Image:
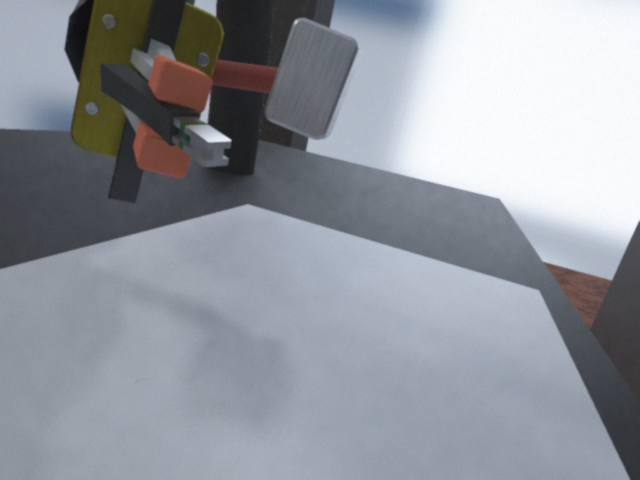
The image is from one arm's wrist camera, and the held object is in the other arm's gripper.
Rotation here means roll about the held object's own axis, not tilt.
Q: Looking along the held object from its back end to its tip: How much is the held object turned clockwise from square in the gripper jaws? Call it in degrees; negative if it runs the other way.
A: 13
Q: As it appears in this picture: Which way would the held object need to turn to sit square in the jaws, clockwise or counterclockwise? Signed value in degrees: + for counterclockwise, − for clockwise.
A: -13
